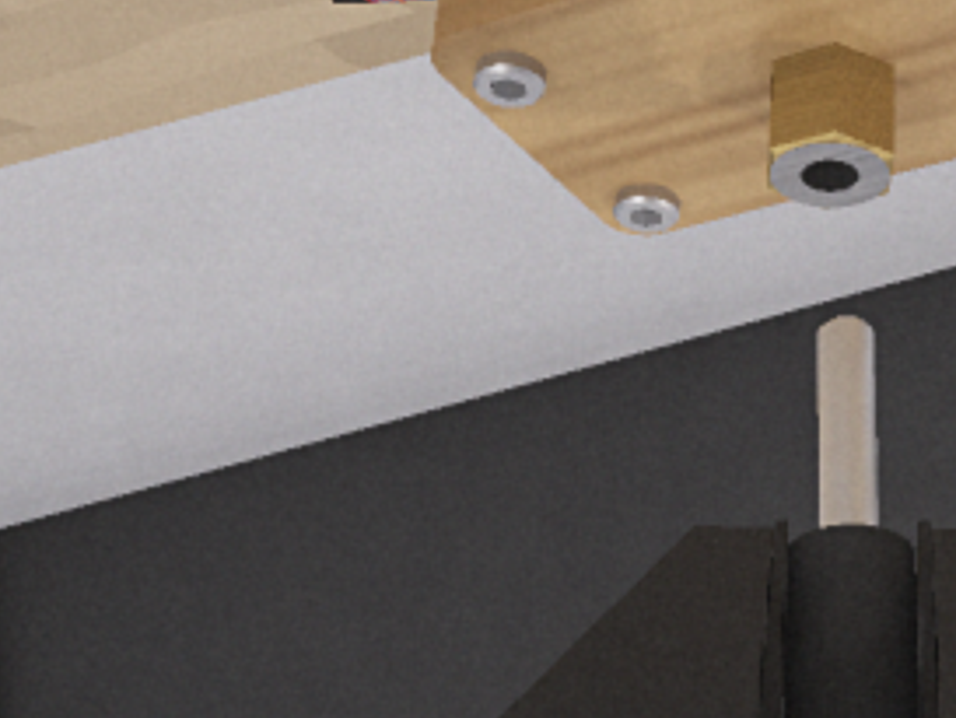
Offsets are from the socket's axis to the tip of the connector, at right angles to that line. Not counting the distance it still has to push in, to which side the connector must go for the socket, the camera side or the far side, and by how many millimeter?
To the camera side, 2.3 mm.

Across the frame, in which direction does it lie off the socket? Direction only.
right

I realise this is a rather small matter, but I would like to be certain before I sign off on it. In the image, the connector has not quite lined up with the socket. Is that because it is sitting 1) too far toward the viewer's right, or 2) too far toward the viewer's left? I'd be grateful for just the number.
1

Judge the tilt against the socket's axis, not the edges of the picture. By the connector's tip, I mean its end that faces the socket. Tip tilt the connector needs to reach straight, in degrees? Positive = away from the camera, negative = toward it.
-4°

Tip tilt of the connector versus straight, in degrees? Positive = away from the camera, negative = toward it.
+4°

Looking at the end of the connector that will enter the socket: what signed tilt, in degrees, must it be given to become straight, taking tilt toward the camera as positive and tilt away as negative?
4°

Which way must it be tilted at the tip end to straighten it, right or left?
right
